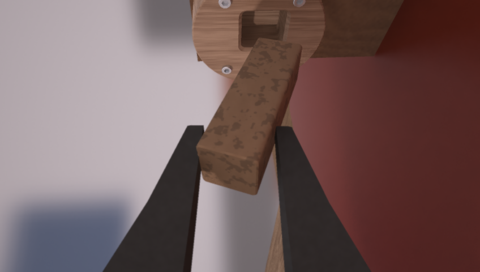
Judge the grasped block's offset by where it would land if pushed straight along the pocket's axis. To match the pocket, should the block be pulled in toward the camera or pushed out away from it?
Pulled in
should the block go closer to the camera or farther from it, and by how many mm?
closer to the camera, 5 mm
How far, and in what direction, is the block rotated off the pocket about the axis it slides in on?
4 degrees counterclockwise
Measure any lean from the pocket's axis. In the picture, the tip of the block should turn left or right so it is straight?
left
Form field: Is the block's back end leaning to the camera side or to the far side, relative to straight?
The back end leans 14° to the camera side.
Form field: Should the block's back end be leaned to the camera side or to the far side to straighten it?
The back end should be leaned 14° to the far side.
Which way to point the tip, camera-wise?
Toward the camera.
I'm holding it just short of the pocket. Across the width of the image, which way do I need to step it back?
To the left.
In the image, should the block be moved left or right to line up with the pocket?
Left
